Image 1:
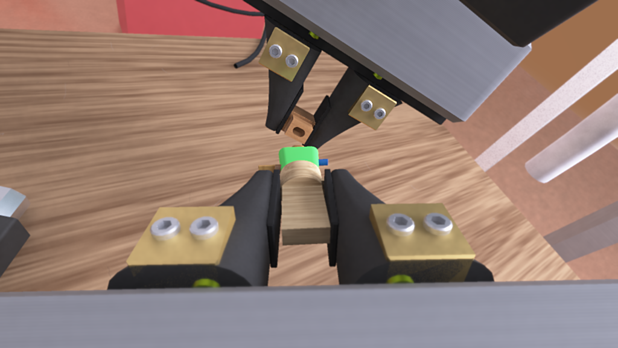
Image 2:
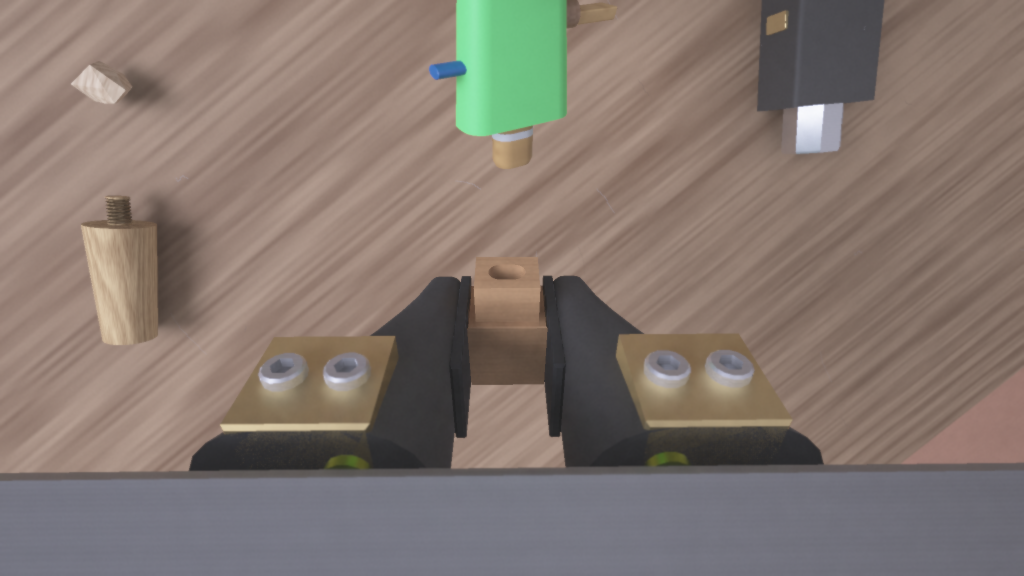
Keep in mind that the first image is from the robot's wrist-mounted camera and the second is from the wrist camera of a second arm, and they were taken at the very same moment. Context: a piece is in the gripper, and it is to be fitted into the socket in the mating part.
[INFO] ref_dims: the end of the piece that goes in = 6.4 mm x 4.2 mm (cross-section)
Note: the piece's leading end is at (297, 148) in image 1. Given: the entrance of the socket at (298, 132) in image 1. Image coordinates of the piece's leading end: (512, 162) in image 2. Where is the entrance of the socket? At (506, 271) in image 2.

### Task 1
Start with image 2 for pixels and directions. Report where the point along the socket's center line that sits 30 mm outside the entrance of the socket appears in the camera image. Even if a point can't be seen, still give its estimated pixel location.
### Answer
(505, 104)
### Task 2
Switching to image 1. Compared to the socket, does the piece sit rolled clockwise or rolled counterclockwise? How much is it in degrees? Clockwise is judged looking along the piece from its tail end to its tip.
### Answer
Counterclockwise, 30°
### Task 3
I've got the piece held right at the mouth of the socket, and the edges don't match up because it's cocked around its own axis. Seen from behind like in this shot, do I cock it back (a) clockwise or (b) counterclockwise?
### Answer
a
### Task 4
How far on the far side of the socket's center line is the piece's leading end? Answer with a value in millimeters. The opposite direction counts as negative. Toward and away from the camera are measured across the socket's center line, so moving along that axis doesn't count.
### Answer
0.2
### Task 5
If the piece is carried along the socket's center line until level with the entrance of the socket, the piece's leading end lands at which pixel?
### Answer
(296, 132)
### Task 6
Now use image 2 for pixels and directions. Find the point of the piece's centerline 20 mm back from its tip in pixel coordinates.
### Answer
(512, 19)
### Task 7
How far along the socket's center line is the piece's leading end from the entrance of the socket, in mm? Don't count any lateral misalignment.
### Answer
20.7 mm
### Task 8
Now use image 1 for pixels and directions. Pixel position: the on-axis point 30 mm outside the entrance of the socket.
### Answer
(301, 156)
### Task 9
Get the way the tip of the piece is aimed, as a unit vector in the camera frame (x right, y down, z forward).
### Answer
[-0.07, -0.47, 0.88]
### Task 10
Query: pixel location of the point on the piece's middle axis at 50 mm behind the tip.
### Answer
(303, 212)
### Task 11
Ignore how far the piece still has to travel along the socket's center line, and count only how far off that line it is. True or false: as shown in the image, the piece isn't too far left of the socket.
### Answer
False
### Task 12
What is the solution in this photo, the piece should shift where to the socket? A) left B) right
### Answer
B
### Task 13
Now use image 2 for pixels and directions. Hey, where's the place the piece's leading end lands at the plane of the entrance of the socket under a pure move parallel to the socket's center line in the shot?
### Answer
(512, 268)
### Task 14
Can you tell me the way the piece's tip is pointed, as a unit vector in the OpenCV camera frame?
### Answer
[0.00, 0.78, 0.63]
